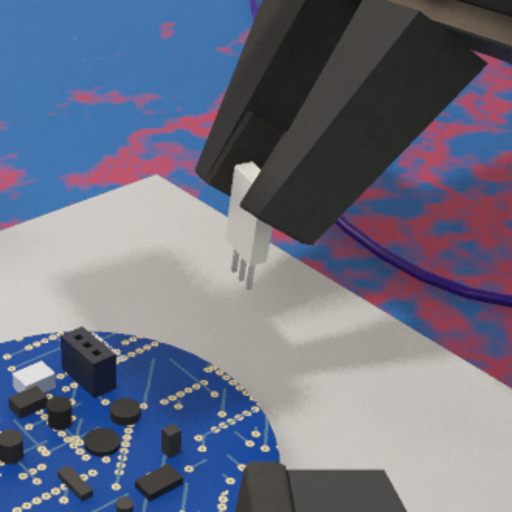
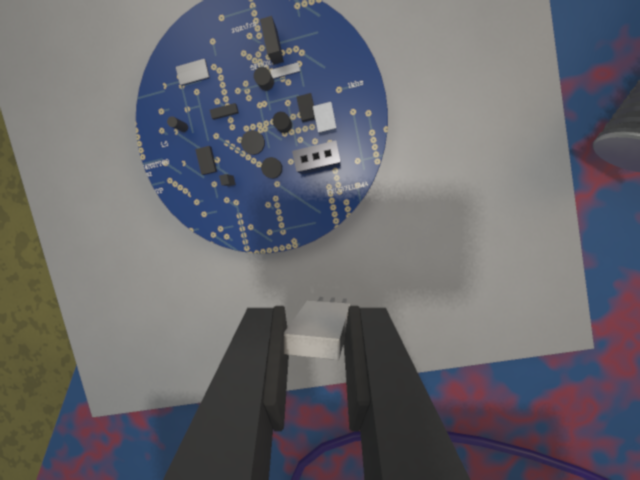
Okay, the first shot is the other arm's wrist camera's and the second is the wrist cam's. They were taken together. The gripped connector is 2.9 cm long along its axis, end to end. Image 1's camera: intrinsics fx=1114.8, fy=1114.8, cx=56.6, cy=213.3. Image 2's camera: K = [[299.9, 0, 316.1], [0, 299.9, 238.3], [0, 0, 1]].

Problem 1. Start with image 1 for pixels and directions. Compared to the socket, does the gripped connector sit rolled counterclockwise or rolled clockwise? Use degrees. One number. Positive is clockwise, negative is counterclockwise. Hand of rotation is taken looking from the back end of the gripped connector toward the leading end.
12

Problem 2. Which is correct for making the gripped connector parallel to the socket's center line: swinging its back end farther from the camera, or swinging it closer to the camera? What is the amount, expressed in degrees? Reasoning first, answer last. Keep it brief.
If it were straight, the gripped connector would be seen about 57° from end-on
It's seen about 52° from end-on
Its back end leans 57 - 52 = 5° closer to the camera, so its leading end points farther from the camera
So: 5° farther

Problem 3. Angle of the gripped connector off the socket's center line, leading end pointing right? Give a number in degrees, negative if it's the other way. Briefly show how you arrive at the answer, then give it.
Leading end at [241, 279]
20 mm back along its center line: [251, 210]
If it were straight, that would be at [244, 206]
The difference has a component of 6.3 px right
At about 4.47 px/mm, that's 6.3 / 4.47 = 1.4 mm
Its back end leans asin(1.4 / 20) = 4° that way, so its leading end points left
So: -4

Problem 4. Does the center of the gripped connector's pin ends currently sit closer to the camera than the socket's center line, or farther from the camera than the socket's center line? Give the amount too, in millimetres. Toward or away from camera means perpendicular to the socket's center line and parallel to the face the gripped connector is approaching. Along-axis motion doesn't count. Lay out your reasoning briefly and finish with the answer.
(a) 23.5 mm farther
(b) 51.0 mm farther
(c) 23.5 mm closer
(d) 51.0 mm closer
Leading end at [241, 279], socket at [87, 344]
Gap along the axis ≈ 2.4 mm
Pushed straight in, it lands at [240, 288]
Its miss has a component of 59.1 px farther from the camera
Scale that way ≈ 2.52 px/mm
Offset = 59.1 / 2.52 = 23.5 mm
So: a
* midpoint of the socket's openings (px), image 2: [316, 156]
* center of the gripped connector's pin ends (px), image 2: [333, 299]
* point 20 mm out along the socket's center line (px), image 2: [306, 142]
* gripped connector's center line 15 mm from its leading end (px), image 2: [323, 319]
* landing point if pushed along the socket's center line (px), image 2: [333, 296]
